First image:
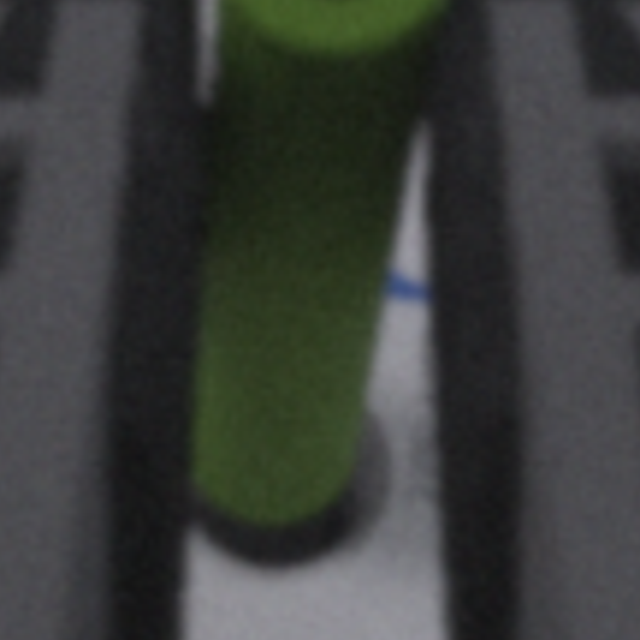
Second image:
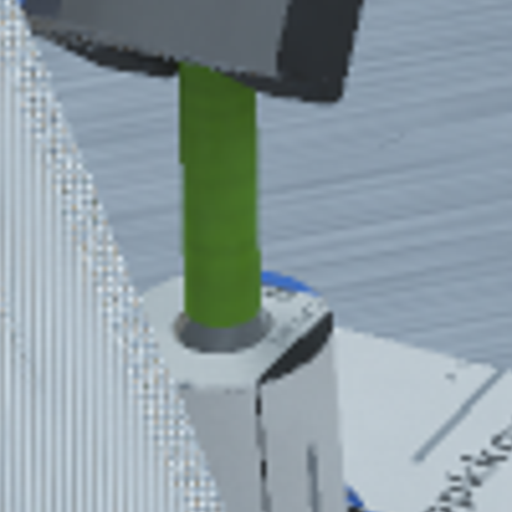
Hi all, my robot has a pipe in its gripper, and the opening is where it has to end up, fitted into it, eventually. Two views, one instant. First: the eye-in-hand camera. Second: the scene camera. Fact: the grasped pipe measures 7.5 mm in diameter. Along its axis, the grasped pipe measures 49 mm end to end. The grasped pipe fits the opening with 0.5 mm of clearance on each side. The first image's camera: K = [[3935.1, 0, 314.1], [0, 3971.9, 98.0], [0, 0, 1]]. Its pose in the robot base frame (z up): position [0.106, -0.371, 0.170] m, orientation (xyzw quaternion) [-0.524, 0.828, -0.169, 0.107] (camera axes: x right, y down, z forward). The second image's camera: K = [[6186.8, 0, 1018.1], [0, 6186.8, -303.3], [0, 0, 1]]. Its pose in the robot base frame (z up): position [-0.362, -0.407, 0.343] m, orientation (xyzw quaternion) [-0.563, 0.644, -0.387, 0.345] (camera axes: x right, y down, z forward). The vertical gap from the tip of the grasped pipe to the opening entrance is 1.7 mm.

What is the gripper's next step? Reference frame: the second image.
Tilt the pipe's top 3° to the left, pivoting on its tip. Shift the pipe 1 mm toward the viewer. Then slide it straight in.
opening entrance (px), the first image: [277, 471]
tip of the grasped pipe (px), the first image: [271, 439]
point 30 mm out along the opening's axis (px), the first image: [270, 216]
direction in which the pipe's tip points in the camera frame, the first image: [-0.05, 0.39, 0.92]
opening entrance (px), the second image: [222, 326]
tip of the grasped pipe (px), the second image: [222, 306]
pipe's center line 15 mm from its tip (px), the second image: [219, 177]
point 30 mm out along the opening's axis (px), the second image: [201, 63]
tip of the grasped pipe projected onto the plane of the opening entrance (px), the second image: [223, 320]
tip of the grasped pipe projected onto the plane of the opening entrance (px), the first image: [271, 451]
